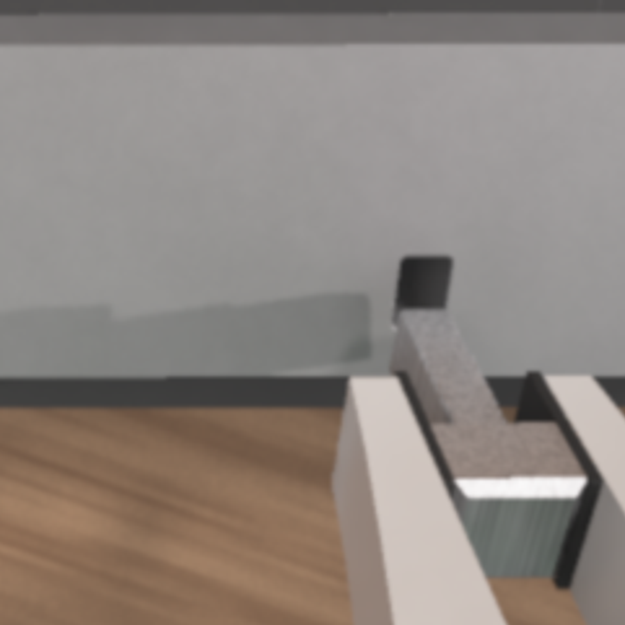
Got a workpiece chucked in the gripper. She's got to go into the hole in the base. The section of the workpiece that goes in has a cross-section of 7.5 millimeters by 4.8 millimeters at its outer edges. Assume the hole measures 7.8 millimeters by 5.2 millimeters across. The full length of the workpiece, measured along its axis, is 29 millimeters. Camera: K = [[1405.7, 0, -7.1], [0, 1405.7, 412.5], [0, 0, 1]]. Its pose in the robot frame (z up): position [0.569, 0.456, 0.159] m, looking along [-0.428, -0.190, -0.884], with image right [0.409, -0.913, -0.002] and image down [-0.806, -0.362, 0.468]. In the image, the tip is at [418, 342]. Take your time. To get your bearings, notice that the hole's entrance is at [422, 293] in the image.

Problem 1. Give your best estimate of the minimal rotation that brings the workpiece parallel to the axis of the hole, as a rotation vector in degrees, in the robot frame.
[-3, 7, 0]

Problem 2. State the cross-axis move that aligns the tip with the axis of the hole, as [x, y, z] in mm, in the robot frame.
[3.4, 0.3, 0.0]

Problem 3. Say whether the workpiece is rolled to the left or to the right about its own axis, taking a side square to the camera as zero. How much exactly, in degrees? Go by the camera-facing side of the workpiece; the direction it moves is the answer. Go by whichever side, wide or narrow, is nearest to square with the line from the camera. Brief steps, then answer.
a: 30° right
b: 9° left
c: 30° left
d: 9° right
Across its tip, its midline runs from [394, 342] to [443, 342]
Square to the camera, that would run from [395, 352] to [442, 331]
So it's rolled about 30° to the right
Answer: a

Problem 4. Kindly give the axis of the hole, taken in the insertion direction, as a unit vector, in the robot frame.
[0.00, 0.00, -1.00]

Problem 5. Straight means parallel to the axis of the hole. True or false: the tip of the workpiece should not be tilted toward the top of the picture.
True

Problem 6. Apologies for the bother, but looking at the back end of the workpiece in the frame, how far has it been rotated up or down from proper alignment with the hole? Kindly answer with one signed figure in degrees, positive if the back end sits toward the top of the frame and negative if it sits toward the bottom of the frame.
-7°

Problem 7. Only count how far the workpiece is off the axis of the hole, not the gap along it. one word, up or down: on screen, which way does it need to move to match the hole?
up

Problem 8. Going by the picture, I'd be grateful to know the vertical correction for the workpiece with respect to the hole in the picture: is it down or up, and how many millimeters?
Up, 3.2 mm

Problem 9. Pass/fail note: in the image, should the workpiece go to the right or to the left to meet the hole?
To the right

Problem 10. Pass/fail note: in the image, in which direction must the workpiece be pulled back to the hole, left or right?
Right

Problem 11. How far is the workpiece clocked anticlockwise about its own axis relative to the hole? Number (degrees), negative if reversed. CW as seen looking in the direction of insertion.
0

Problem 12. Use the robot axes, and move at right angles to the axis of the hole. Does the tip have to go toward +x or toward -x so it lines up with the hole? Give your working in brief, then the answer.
Move to the right ≈ 1.1 mm, along [0.41, -0.91, 0.00]
Move toward the bottom of the picture ≈ -3.2 mm, along [-0.91, -0.41, 0.00]
x: 1.1 × 0.41 + -3.2 × -0.91 = 3.4 mm
Answer: +x
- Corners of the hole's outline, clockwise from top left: [401, 256], [454, 256], [442, 329], [390, 329]
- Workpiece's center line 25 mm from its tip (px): [494, 503]
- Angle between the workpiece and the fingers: 0°
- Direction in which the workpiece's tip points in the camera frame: [-0.01, -0.58, 0.82]
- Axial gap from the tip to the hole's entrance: 4.6 mm
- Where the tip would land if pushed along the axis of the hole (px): [406, 322]
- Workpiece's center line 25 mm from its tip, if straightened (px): [500, 471]
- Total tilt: 7°
